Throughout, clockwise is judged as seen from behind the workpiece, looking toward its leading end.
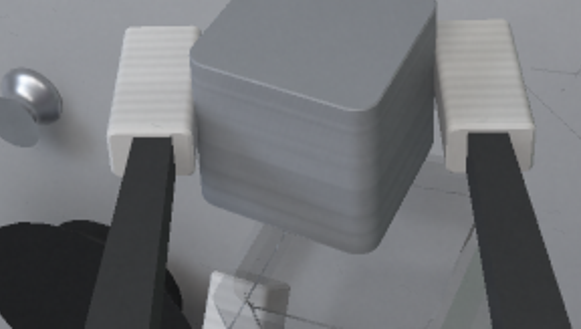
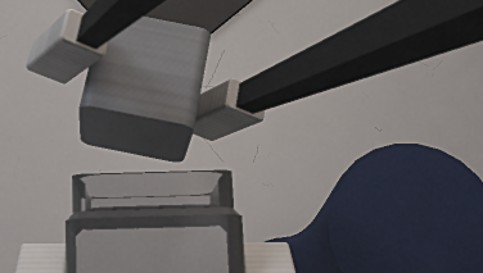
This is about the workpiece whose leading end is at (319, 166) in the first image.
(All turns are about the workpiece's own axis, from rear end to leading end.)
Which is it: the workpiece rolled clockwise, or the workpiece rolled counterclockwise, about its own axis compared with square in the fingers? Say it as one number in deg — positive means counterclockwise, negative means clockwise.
-25
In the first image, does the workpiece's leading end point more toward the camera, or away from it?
Away
